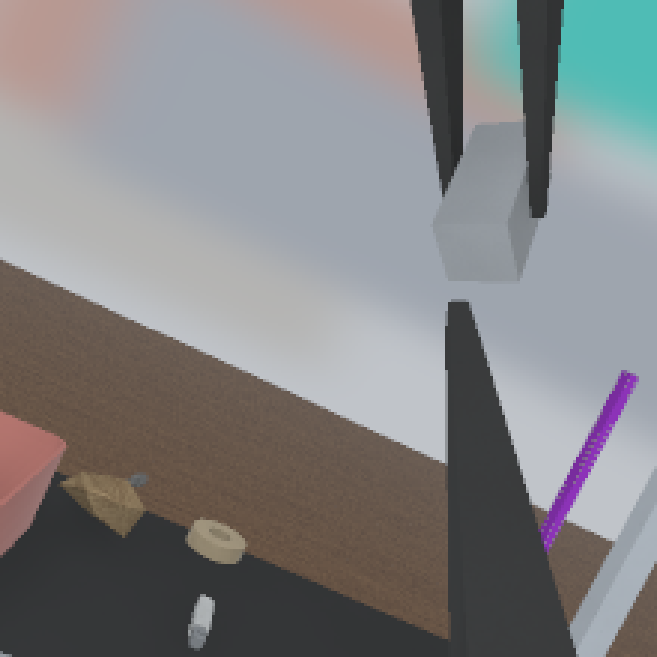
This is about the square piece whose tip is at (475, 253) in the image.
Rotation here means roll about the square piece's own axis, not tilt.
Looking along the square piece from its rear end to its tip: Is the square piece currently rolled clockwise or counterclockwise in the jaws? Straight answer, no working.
counterclockwise
